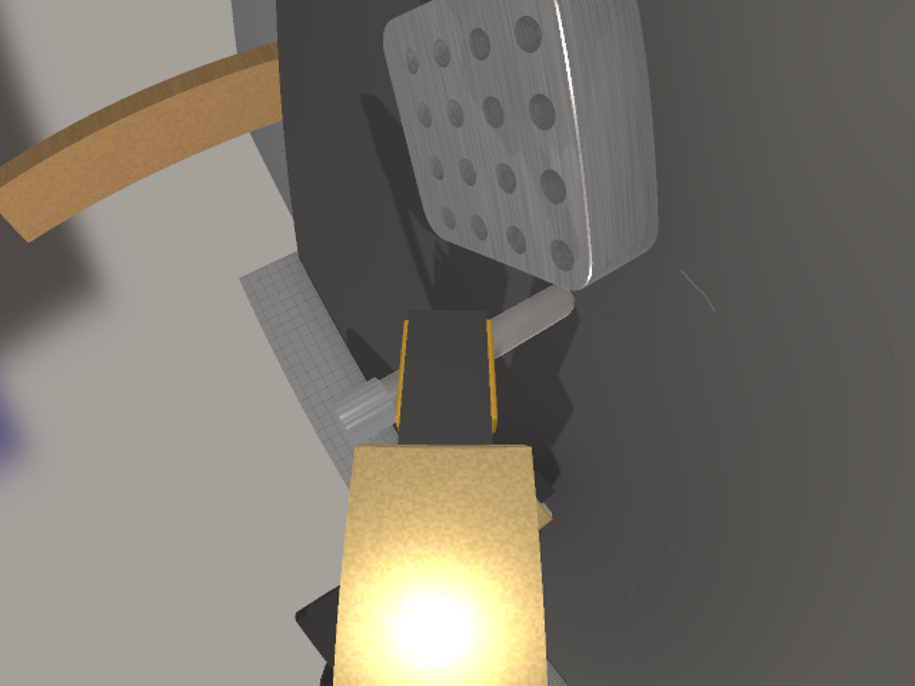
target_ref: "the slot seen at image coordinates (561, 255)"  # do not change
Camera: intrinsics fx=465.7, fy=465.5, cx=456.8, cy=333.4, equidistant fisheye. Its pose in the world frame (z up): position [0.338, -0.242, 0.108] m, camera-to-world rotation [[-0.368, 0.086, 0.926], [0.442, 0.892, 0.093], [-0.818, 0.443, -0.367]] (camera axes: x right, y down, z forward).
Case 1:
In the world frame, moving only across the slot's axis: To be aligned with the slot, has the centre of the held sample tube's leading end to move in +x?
Yes

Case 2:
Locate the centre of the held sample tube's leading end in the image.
[569, 295]

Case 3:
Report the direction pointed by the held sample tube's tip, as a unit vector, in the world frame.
[-0.01, 0.00, -1.00]

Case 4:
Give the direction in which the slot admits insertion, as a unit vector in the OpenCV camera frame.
[0.82, -0.44, 0.37]

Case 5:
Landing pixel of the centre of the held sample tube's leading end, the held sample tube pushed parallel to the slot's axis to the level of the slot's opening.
[585, 285]

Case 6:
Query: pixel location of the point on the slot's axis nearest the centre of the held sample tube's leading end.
[545, 263]

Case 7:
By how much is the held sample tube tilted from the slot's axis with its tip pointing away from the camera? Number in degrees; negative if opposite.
-1

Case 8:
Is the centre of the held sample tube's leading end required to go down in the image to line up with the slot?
No

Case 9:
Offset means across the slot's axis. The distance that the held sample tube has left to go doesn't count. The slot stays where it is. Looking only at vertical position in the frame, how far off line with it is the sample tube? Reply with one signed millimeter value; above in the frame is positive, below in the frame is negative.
-10 mm

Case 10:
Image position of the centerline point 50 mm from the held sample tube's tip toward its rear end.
[401, 390]

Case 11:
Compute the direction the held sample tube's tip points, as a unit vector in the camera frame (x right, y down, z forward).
[0.82, -0.45, 0.36]

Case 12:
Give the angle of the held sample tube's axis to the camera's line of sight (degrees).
55 deg

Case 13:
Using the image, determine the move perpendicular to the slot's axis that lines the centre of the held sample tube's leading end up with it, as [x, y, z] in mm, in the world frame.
[3.8, -9.8, 0.0]

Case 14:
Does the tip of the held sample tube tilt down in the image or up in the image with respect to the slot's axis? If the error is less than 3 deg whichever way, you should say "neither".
neither

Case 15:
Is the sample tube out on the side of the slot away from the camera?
No

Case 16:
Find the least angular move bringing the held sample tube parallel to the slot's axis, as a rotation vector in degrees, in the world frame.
[0, -1, 0]

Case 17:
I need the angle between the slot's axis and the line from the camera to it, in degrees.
53 deg
